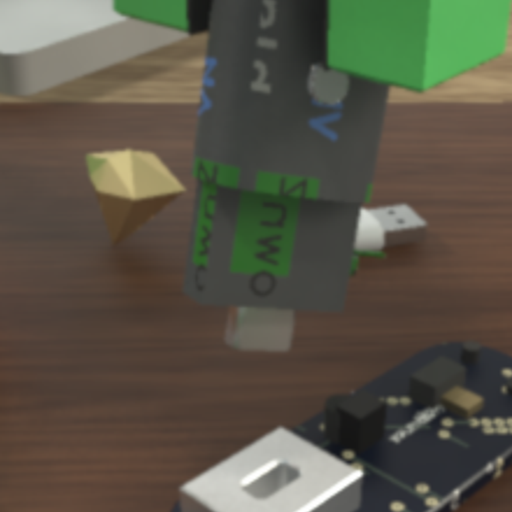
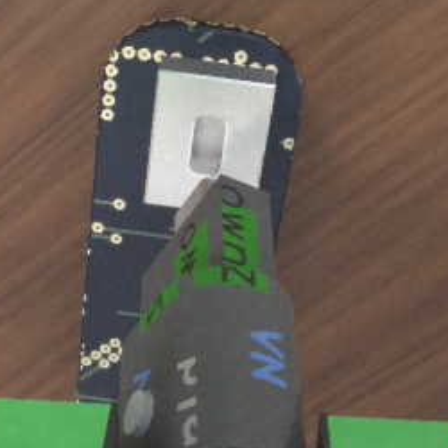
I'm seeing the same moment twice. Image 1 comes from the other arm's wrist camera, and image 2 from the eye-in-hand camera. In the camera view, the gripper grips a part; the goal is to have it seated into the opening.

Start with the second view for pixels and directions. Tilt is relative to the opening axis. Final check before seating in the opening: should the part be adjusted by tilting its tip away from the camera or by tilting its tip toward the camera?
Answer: It should be adjusted by tilting its tip 19° away from the camera.

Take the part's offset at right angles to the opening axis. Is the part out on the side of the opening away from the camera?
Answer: No

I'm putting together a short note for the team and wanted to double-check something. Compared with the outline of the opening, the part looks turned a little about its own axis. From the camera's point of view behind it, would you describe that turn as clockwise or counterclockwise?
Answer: Clockwise

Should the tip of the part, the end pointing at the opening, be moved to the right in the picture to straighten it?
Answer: Yes

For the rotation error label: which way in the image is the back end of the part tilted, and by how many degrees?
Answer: Right, 5°

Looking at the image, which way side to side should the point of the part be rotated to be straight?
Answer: Right
